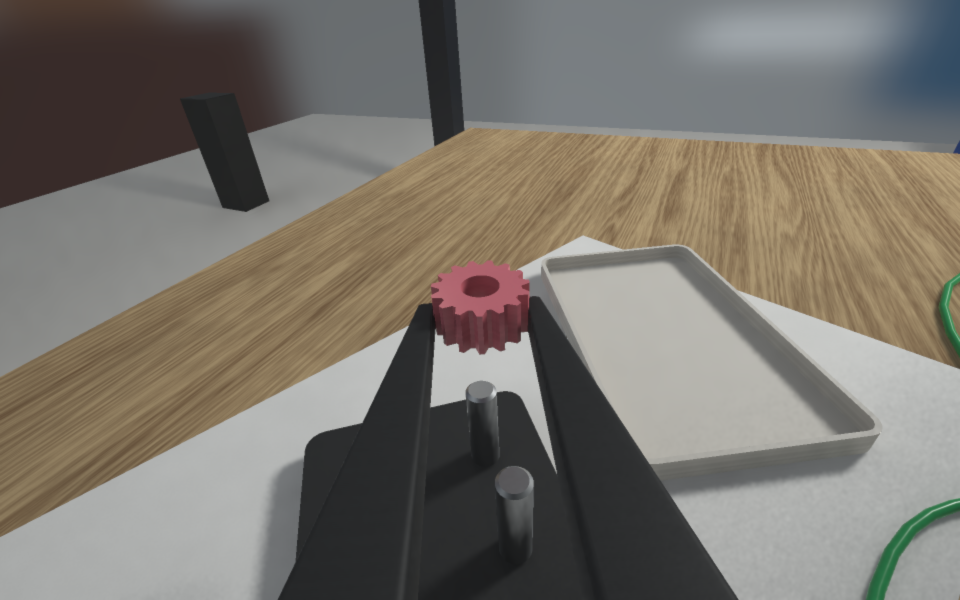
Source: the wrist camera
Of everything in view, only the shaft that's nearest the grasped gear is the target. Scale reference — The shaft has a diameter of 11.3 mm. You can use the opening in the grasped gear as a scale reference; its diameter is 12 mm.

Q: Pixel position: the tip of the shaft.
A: [480, 389]
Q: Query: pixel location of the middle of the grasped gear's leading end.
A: [482, 322]
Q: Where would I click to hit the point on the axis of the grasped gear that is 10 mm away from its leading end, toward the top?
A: [480, 297]
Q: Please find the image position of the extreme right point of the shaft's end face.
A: [493, 388]
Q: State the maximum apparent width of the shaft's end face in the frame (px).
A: 25 px
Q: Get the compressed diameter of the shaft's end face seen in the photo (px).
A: 18 px
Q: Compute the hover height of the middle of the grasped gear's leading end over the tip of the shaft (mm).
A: 31 mm
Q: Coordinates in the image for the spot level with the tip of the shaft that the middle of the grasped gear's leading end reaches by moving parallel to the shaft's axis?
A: [486, 391]
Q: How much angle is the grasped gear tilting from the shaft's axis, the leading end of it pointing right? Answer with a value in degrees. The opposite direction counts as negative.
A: 0
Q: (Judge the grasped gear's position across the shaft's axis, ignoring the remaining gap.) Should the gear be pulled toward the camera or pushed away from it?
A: pushed
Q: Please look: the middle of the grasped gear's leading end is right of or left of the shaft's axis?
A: Right
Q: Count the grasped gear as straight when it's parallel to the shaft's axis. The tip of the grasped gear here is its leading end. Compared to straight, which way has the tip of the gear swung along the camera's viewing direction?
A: Away from the camera
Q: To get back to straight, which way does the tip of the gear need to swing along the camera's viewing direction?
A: Toward the camera
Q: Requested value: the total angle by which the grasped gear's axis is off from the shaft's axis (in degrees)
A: 2 degrees
